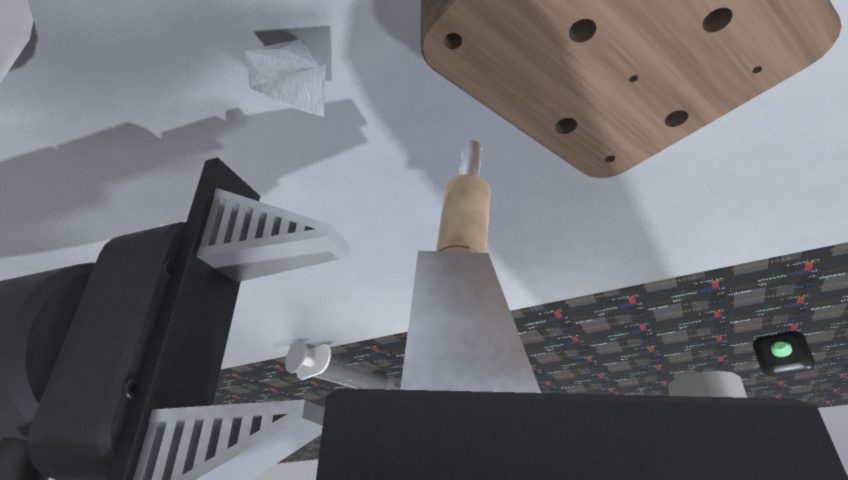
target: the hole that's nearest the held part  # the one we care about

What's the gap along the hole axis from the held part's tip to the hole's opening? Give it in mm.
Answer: 39.3 mm
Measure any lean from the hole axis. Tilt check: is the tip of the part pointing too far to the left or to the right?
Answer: right
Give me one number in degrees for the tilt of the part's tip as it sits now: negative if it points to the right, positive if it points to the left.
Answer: -6°
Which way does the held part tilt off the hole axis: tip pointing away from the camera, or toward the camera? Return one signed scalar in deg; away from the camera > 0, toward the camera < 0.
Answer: 4
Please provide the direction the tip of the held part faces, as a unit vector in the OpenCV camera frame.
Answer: [0.12, -0.80, 0.58]
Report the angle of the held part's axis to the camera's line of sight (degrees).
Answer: 43°
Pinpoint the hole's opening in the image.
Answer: (452, 41)
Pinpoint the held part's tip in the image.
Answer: (472, 147)
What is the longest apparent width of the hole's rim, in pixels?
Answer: 19 px
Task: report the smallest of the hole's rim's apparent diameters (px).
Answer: 16 px
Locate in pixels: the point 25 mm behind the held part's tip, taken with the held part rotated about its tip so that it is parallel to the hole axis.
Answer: (477, 240)
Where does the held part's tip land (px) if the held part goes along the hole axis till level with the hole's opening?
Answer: (466, 38)
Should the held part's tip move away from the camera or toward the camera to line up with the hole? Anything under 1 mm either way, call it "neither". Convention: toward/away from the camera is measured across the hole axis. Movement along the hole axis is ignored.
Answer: neither
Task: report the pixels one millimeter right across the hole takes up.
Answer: 3.7
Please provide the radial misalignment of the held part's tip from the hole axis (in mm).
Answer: 3.6 mm
